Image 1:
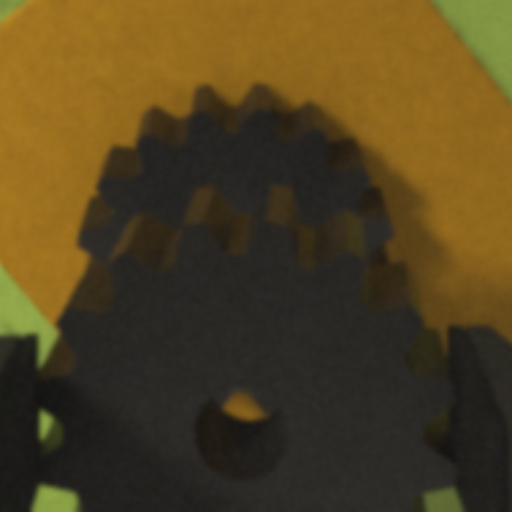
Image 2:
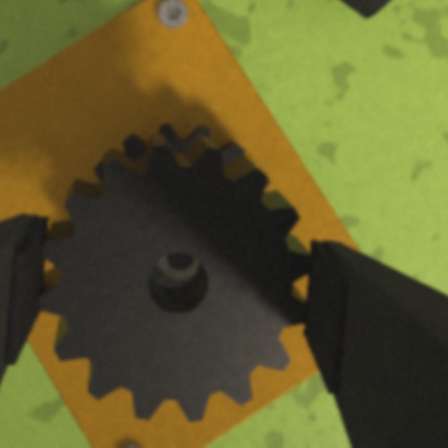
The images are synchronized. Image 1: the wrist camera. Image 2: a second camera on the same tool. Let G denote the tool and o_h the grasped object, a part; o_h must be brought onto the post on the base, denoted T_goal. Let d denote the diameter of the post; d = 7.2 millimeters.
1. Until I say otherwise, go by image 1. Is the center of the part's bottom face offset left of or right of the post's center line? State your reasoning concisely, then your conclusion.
Leading end at (249, 377), post at (236, 360)
Gap along the axis ≈ 3.1 mm
Pushed straight on, it lands at (249, 360)
Its miss has a component of 13.1 px right
Scale that way ≈ 10.55 px/mm
Offset = 13.1 / 10.55 = 1.2 mm
Answer: right

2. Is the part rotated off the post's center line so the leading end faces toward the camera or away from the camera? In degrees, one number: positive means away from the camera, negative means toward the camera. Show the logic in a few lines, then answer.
Leading end at (249, 377)
10 mm back along its center line: (241, 429)
If it were straight, that would be at (251, 437)
The difference has a component of 7.4 px toward the camera
At about 11.33 px/mm, that's 7.4 / 11.33 = 0.7 mm
Its back end leans asin(0.7 / 10) = 4° that way, so its leading end points away from the camera
Answer: 4

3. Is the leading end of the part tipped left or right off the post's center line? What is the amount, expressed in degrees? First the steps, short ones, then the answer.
Leading end at (249, 377)
10 mm back along its center line: (241, 429)
If it were straight, that would be at (251, 437)
The difference has a component of 9.0 px left
At about 11.88 px/mm, that's 9.0 / 11.88 = 0.8 mm
Its back end leans asin(0.8 / 10) = 5° that way, so its leading end points right
Answer: right, 5 degrees

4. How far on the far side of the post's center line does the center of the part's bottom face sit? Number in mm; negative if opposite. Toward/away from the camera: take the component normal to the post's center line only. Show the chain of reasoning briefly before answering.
Leading end at (249, 377), post at (236, 360)
Gap along the axis ≈ 3.1 mm
Pushed straight on, it lands at (249, 360)
Its miss has a component of 0.4 px away from the camera
Scale that way ≈ 10.12 px/mm
Offset = 0.4 / 10.12 = 0.0 mm
Answer: 0.0
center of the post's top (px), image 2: (180, 256)
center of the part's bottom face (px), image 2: (172, 259)
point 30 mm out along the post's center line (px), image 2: (184, 313)
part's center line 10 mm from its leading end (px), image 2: (177, 281)
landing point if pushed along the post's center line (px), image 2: (171, 255)

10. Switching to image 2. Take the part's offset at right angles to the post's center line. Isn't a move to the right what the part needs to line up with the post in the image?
Yes

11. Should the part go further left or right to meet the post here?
right
